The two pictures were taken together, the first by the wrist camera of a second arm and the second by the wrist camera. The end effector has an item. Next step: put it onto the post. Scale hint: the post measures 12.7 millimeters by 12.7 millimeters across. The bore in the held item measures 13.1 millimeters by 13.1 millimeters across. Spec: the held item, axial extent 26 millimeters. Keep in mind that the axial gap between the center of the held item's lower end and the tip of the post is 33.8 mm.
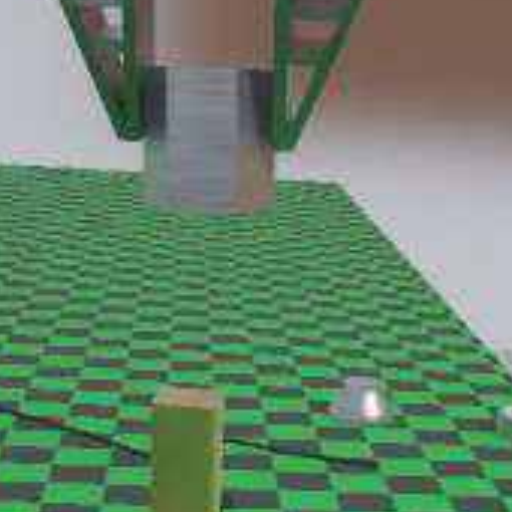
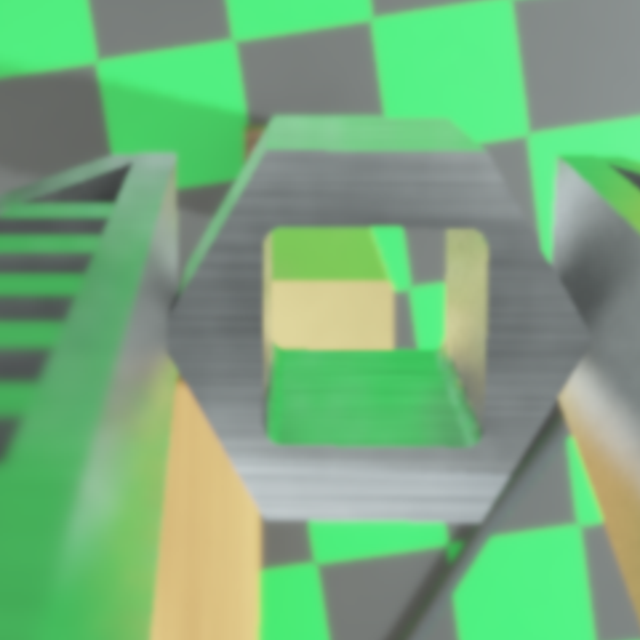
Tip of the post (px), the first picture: (188, 397)
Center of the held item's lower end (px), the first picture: (208, 209)
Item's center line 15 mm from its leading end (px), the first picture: (209, 128)
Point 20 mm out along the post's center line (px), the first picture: (191, 294)
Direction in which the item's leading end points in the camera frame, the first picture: [-0.03, 0.94, 0.34]
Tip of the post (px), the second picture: (328, 343)
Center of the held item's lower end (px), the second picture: (358, 263)
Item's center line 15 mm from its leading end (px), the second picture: (367, 302)
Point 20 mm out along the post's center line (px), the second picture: (339, 406)
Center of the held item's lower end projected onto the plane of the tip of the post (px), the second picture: (335, 187)
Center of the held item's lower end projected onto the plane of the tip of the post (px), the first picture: (203, 377)
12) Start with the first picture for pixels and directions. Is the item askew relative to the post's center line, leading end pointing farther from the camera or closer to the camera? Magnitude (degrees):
3° closer
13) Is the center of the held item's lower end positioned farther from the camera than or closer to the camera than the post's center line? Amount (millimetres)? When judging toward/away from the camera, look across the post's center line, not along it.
15.3 mm farther
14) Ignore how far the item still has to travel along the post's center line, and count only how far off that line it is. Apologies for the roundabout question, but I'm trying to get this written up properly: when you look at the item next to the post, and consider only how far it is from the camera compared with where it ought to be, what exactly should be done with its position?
Move it closer to the camera
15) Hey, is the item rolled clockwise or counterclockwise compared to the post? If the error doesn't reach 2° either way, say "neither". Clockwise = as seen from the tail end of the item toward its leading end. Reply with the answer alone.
neither
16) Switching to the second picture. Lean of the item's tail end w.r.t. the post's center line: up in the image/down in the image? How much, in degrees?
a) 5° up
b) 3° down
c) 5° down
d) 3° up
d
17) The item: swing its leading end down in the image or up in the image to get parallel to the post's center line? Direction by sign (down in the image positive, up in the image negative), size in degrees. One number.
-3
